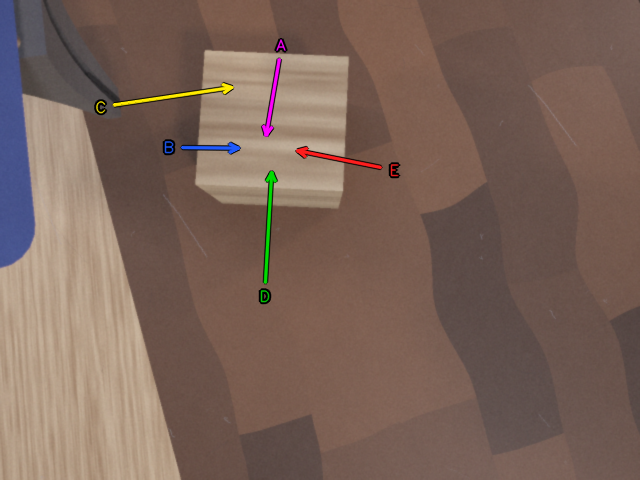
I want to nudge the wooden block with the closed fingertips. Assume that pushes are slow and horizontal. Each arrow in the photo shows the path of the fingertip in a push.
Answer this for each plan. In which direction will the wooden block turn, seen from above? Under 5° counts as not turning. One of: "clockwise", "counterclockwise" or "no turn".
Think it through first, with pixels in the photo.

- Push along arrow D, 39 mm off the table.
Center of mass: [278, 137]
Path: [265, 282] to [271, 172]
The line of the push goes through the center of mass.
That leaves almost no lever to turn it.
Answer: no turn
